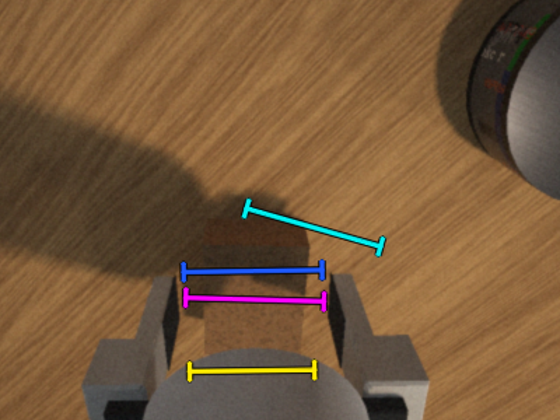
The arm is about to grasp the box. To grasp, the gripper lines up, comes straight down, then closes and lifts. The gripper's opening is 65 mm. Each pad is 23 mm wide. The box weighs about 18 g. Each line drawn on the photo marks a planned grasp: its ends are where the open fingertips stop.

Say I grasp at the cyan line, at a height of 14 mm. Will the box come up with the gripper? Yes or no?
No
